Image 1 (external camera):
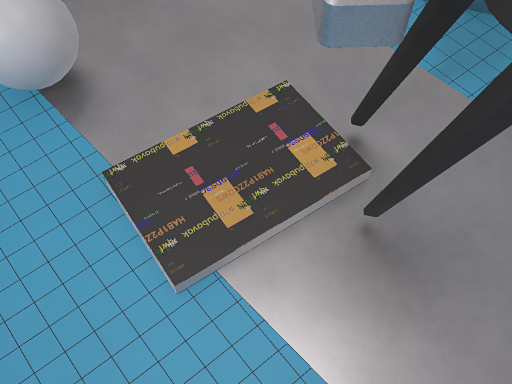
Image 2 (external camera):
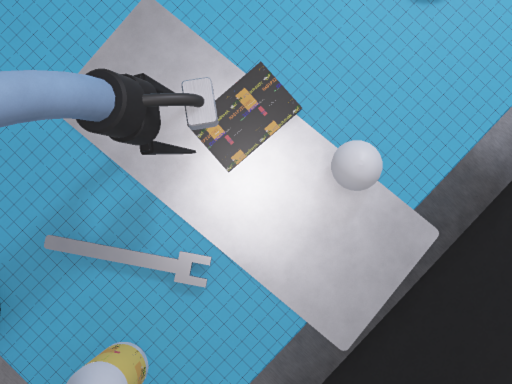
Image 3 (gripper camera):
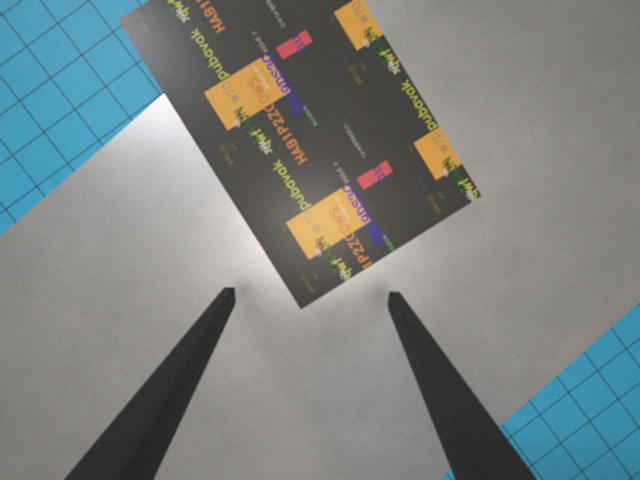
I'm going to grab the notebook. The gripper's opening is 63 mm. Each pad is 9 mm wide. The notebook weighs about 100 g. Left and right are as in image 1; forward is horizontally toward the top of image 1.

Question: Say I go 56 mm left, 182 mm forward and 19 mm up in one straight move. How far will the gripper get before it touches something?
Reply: About 19 mm
